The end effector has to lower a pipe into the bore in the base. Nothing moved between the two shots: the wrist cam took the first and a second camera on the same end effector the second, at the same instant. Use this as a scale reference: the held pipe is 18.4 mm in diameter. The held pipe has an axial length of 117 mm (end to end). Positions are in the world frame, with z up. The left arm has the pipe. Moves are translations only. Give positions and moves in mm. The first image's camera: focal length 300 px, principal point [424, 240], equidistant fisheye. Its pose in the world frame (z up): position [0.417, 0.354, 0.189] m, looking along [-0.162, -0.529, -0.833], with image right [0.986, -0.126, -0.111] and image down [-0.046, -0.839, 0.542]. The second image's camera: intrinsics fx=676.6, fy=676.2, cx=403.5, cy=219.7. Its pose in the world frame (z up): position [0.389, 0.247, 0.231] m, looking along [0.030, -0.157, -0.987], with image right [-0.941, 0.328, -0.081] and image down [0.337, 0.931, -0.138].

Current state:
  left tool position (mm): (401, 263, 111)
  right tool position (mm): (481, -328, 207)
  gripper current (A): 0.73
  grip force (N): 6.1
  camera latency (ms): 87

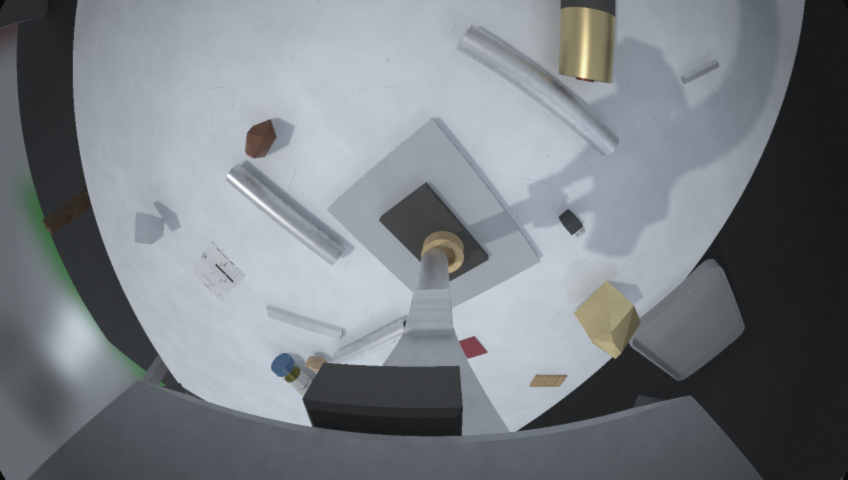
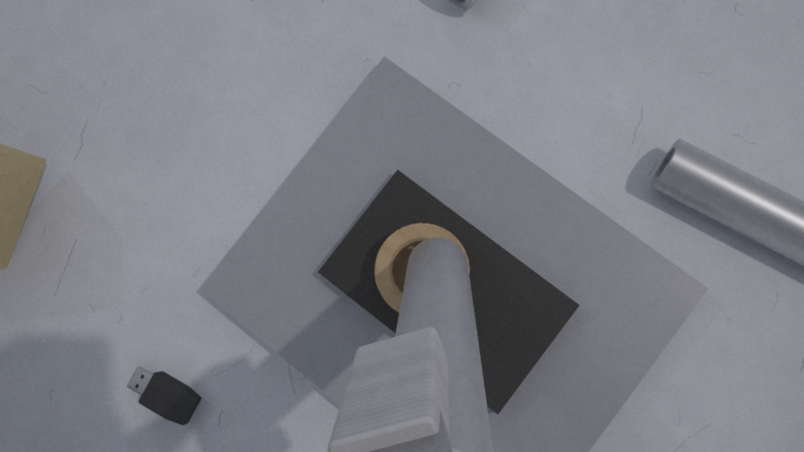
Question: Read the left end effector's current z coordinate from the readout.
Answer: 111 mm
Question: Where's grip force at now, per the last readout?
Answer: 6.1 N
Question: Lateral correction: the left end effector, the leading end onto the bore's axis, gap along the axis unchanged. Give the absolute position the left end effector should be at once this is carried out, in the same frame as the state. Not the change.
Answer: (406, 262, 111)
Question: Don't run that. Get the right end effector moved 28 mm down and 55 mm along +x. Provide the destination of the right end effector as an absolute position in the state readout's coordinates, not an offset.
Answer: (536, -328, 179)
